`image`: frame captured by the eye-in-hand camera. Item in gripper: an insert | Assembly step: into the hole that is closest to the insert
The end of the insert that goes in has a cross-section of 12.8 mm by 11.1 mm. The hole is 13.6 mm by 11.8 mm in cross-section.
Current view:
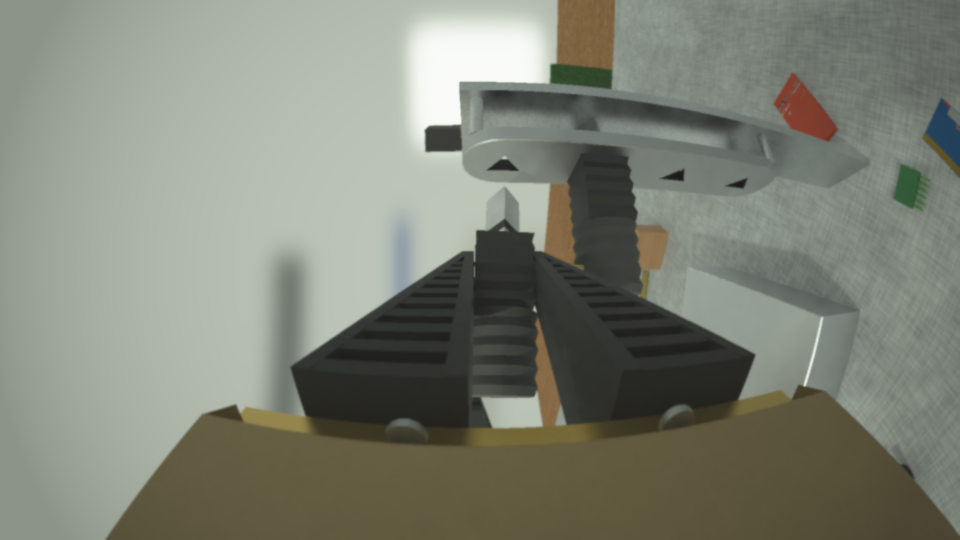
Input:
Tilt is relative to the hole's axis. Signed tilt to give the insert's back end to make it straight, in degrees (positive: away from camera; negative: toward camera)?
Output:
+10°

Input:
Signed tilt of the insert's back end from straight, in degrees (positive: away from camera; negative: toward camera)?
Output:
-10°

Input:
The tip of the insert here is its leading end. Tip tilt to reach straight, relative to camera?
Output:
10° toward the camera.

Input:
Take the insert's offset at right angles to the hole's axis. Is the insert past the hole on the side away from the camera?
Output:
Yes

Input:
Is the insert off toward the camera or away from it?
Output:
away

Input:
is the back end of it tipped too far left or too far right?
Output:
left

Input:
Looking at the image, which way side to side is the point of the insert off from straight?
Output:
Right

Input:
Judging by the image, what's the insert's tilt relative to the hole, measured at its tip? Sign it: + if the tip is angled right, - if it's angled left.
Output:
2°
